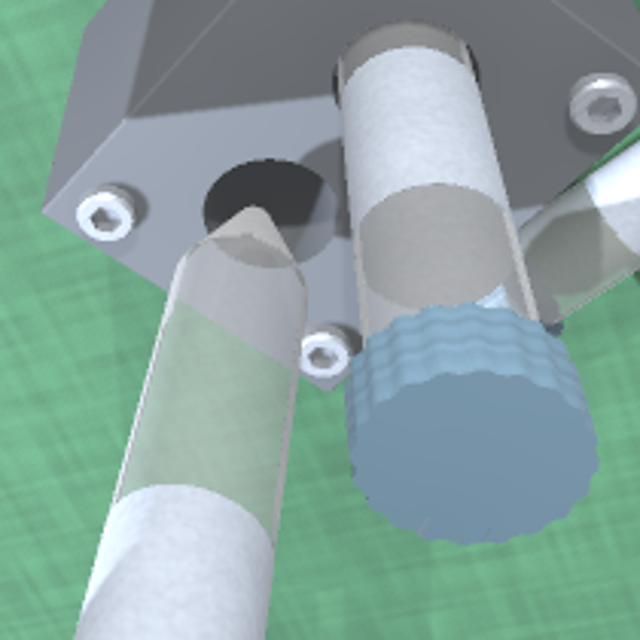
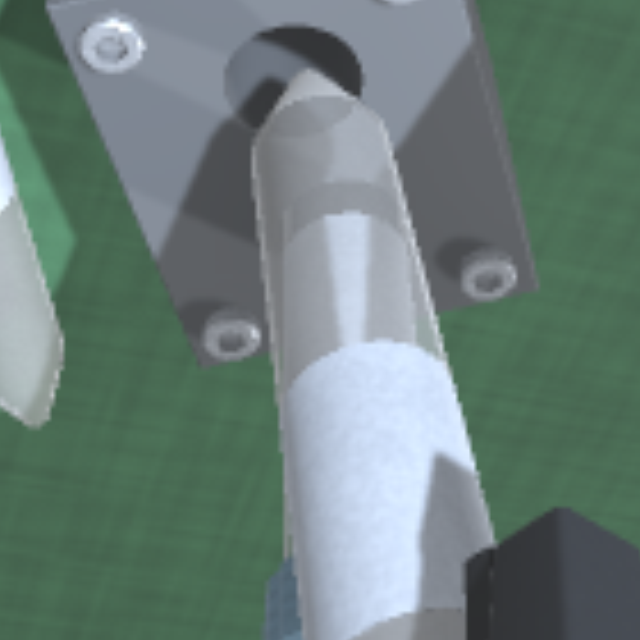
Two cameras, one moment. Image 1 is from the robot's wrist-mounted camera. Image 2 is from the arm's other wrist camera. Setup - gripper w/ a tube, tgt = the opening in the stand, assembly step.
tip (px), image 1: [254, 219]
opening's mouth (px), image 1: [270, 214]
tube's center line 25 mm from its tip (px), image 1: [223, 376]
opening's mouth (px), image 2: [293, 82]
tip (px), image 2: [307, 83]
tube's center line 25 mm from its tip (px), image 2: [336, 239]
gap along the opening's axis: 1.6 mm
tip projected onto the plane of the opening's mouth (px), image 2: [307, 73]
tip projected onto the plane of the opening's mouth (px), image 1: [254, 210]
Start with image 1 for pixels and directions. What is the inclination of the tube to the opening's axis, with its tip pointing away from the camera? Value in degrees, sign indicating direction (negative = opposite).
+2
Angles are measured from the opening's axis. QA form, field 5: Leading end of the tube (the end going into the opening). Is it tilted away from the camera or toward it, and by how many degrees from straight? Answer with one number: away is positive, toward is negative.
2°
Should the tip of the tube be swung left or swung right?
It should be swung left.
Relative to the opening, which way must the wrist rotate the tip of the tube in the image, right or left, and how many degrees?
Left, 6 degrees
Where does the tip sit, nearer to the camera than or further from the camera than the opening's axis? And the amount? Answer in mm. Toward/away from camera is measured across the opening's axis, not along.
nearer, 0.6 mm
